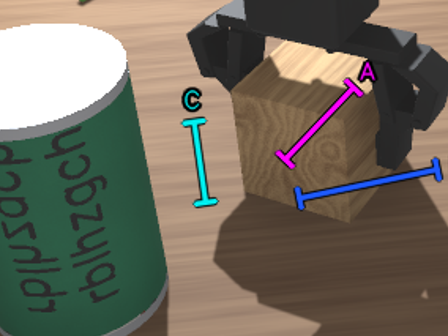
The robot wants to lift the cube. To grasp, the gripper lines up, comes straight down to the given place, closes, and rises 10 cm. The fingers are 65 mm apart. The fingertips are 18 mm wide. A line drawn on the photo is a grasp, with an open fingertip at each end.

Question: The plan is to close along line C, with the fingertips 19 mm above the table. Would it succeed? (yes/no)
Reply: no
